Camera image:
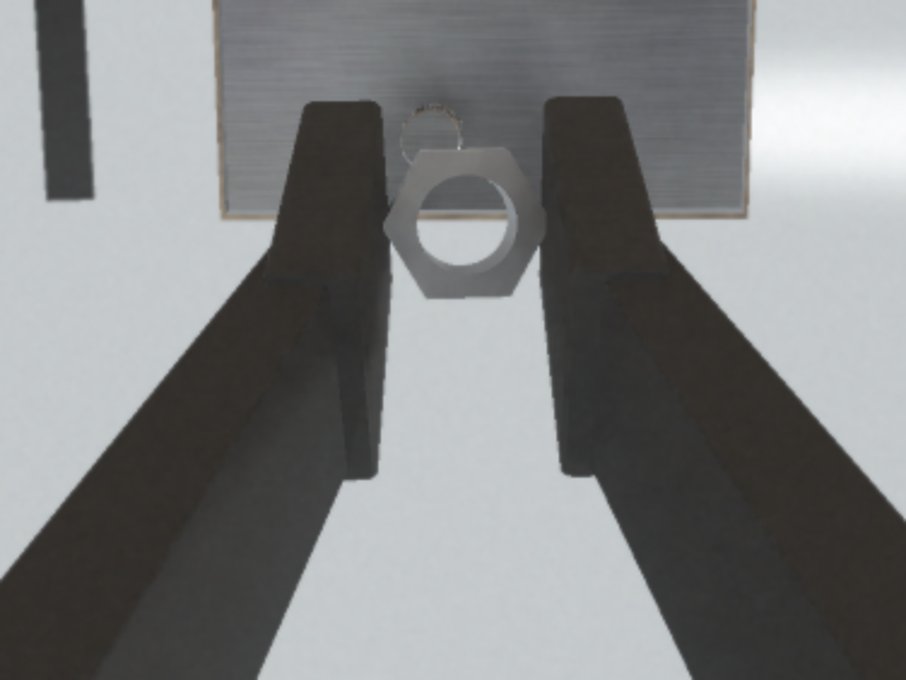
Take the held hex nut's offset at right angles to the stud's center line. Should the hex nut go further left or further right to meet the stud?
left

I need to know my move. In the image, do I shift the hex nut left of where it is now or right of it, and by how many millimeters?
Left of it, 4.8 mm

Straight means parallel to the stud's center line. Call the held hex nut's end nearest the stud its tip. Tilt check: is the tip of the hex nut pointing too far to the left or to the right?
left

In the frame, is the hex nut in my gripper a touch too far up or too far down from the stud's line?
down
